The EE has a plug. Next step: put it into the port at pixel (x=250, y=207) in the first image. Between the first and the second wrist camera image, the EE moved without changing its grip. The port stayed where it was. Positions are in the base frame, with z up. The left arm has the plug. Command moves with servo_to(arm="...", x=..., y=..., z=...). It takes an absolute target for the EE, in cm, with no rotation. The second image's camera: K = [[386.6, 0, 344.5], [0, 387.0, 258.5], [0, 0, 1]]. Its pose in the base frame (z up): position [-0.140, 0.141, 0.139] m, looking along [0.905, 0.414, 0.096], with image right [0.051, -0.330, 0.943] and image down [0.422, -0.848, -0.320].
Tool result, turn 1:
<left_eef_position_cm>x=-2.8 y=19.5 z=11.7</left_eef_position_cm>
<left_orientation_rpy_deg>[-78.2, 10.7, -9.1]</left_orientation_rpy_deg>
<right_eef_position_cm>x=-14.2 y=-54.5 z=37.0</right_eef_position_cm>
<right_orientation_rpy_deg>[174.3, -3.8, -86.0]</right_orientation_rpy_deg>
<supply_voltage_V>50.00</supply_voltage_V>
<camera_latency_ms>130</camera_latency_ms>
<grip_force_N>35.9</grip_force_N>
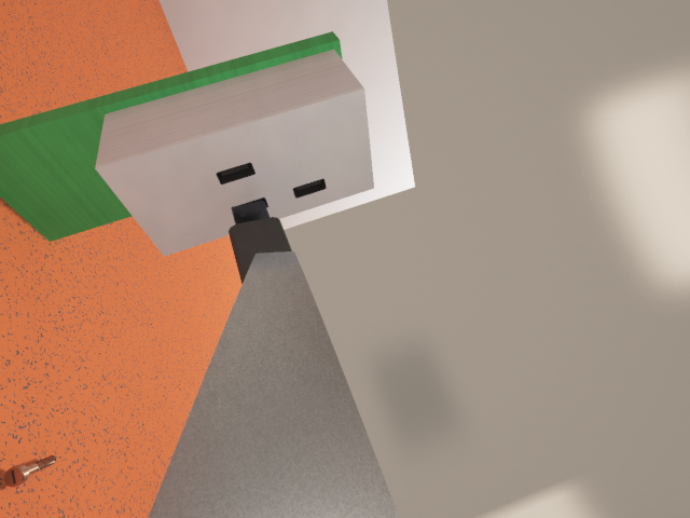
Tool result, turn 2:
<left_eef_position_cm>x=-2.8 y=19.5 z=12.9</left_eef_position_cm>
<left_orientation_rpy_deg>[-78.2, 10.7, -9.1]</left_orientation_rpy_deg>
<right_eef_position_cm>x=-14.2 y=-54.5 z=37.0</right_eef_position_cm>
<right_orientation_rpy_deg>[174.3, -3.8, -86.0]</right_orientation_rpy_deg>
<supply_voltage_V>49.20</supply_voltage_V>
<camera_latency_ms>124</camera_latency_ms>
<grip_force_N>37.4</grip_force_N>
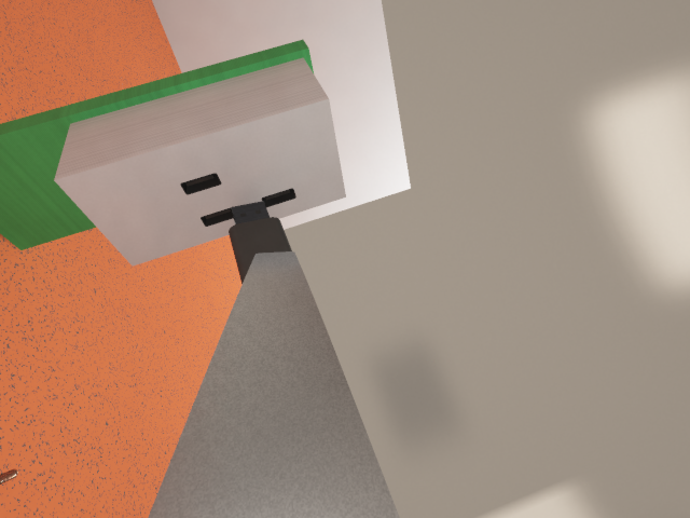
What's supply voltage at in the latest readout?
49.20 V
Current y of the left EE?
19.5
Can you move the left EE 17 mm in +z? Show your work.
Now at x=-2.8 y=19.5 z=12.9
Move by x=0.0 y=0.0 z=1.7
x: -2.8 + 0.0 = -2.8
y: 19.5 + 0.0 = 19.5
z: 12.9 + 1.7 = 14.6
Final answer: servo_to(arm="left", x=-2.8, y=19.5, z=14.6)
